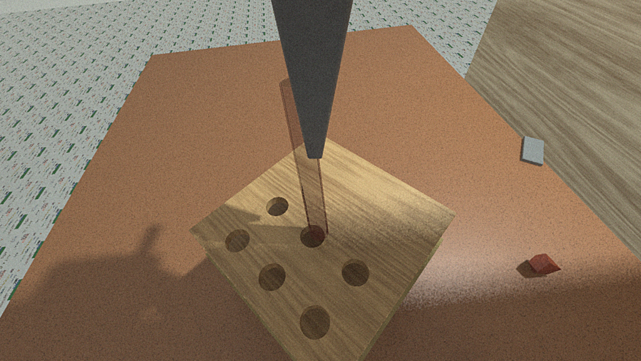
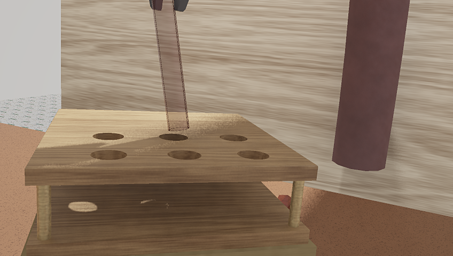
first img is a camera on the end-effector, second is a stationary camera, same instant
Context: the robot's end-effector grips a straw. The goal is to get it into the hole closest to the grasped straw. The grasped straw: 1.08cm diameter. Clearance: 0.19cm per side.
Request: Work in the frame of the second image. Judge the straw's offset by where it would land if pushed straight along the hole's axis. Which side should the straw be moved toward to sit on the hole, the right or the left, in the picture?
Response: left
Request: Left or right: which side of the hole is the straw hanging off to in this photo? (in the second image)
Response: right
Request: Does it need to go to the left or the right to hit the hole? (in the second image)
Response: left
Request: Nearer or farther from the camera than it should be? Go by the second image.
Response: farther
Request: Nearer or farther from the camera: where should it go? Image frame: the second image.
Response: nearer
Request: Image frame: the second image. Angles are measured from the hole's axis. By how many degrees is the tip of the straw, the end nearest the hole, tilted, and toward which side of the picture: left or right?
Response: 10° to the right
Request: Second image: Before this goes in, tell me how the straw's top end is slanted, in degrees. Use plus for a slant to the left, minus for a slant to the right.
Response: +10°
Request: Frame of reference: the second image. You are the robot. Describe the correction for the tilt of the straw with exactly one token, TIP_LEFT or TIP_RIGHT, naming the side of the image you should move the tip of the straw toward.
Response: TIP_LEFT
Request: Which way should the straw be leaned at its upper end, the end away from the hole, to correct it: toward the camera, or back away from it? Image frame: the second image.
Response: Toward the camera
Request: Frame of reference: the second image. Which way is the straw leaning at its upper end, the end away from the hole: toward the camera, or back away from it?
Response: Back away from it
